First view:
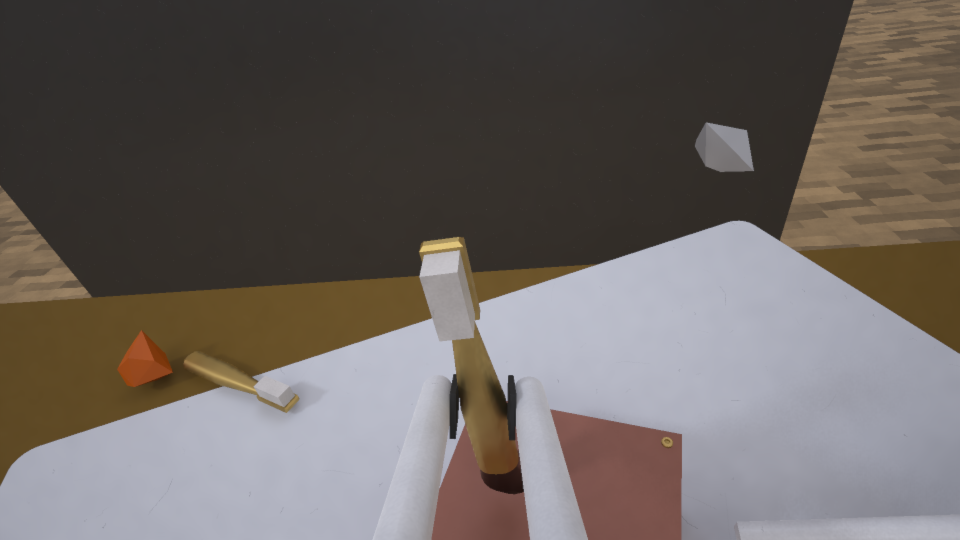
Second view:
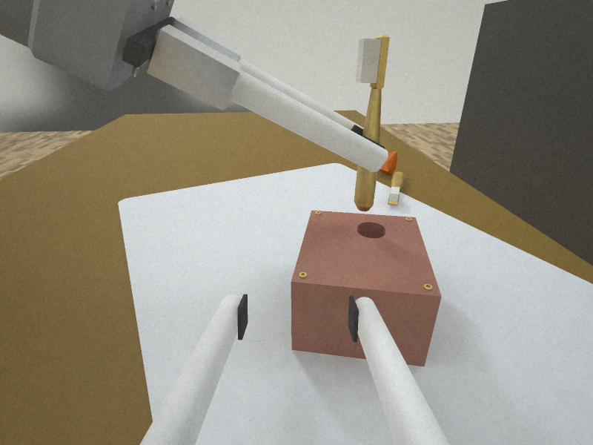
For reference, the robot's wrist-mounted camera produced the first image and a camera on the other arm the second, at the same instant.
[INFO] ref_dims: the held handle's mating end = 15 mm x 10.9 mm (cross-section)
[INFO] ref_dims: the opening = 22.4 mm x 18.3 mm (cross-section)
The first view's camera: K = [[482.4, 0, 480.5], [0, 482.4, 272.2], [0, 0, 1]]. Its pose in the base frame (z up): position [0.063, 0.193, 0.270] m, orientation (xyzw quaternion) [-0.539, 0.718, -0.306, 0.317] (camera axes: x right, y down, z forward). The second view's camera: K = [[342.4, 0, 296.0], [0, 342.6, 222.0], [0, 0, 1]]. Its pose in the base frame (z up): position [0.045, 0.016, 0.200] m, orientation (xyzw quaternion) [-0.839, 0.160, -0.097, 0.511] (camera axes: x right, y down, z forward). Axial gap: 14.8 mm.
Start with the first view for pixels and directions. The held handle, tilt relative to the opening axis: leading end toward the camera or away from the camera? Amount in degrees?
toward, 2°
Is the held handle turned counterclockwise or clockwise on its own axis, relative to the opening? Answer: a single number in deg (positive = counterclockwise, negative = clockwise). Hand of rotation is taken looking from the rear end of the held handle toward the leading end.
17
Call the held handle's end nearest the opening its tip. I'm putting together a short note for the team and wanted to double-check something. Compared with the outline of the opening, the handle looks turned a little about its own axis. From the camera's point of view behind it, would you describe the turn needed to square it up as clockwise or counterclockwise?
Clockwise
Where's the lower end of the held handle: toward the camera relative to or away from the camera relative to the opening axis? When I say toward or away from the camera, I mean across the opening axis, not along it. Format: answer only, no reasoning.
toward
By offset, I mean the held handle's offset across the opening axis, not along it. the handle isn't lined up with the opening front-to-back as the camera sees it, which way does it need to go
back, away from the camera
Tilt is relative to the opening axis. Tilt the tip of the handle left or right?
Left
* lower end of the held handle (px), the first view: [499, 465]
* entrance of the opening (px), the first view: [508, 470]
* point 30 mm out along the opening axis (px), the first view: [500, 425]
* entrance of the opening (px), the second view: [371, 229]
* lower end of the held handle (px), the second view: [362, 208]
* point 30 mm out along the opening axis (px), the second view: [376, 187]
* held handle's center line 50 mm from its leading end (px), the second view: [371, 129]
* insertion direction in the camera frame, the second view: [0.00, 0.89, 0.46]
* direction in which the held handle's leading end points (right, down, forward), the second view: [-0.02, 0.91, 0.41]
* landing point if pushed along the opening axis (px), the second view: [360, 229]
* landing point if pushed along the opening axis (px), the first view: [503, 486]
